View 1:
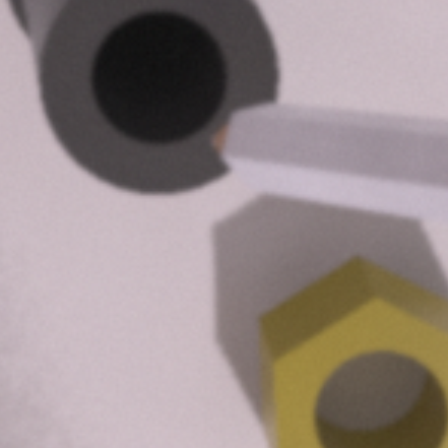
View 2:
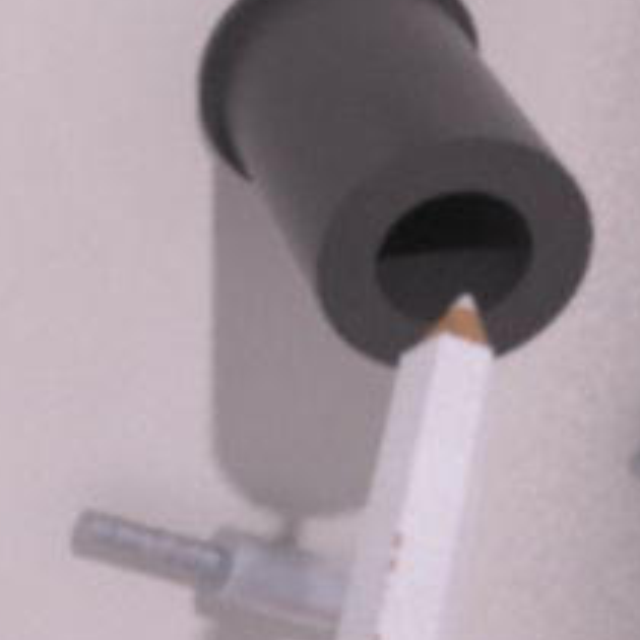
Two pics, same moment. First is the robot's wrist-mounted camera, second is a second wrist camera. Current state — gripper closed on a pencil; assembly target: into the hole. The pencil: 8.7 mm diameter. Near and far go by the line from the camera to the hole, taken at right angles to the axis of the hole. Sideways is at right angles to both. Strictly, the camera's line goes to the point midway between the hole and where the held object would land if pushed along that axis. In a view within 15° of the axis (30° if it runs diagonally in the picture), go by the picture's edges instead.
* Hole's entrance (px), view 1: (159,77)
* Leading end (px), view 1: (216,140)
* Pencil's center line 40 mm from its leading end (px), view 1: (398,164)
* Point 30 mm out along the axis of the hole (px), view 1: (190,178)
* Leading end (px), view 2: (466,299)
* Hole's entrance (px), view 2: (453,258)
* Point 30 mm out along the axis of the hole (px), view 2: (556,417)
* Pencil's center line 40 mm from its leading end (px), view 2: (406,584)
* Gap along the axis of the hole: 14.2 mm
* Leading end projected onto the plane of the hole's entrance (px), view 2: (421,229)
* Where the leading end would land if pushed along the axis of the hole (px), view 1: (199,94)
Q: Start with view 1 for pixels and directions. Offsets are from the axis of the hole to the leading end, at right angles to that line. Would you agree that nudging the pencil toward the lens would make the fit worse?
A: No
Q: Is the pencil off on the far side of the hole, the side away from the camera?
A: Yes
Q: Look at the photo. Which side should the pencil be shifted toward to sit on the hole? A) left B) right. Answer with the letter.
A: A
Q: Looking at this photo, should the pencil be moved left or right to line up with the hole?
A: It should be moved left.
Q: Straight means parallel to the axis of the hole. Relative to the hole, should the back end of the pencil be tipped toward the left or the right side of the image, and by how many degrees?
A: Toward the left side, 21 degrees
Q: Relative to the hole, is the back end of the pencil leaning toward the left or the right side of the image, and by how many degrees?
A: Toward the right side, 21 degrees
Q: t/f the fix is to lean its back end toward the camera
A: false
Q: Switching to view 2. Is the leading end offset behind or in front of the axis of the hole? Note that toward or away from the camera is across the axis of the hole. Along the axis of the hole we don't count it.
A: In front
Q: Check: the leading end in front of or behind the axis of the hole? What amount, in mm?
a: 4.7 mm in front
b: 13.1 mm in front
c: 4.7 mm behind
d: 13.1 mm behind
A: a
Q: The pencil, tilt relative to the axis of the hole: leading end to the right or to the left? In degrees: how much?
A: Right, 23 degrees
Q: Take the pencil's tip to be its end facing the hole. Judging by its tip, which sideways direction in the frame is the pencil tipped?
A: Right
